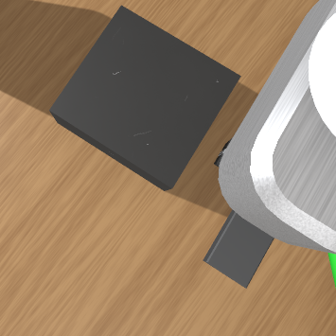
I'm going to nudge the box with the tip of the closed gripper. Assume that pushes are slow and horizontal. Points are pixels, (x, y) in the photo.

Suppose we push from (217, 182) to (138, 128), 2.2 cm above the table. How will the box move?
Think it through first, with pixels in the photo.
In the photo, it goes mostly left.
The center of mass is at (143, 101).
The push's line passes below the center of mass.
Pushing left, below the center of mass, turns it clockwise.
Answer: It slides, and turns clockwise by about 10° (seen from above).
